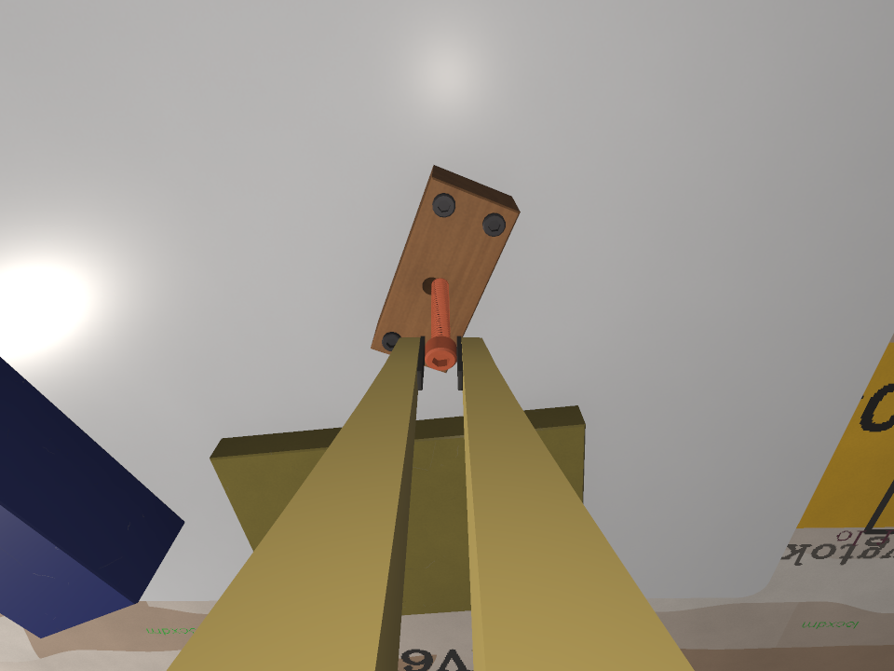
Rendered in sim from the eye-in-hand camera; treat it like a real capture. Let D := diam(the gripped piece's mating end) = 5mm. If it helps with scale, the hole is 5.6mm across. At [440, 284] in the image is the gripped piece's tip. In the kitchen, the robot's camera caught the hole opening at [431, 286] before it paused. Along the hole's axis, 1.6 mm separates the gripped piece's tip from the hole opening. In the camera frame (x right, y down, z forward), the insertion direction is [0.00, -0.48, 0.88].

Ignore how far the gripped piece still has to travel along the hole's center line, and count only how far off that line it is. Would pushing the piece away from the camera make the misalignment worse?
No

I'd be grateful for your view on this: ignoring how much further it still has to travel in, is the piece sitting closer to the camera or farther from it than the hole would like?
closer

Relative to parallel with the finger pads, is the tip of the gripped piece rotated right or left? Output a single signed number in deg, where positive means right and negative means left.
-1

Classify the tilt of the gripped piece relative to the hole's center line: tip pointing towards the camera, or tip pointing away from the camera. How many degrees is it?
Towards, 13°

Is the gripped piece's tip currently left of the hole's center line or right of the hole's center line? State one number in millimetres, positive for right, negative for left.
2.4

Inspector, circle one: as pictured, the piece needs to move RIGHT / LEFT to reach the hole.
Left

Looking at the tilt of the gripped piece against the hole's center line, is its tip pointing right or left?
Left

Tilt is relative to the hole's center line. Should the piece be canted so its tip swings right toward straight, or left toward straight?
Right
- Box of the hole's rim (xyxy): [422, 277, 441, 295]
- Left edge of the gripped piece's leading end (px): [431, 284]
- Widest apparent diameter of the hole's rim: 19 px
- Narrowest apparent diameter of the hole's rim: 18 px
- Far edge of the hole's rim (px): [431, 294]
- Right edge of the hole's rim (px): [441, 286]
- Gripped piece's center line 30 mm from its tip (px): [440, 358]
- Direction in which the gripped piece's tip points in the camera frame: [-0.02, -0.67, 0.74]
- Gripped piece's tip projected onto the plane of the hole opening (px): [440, 282]
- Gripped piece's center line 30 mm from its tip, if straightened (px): [438, 334]
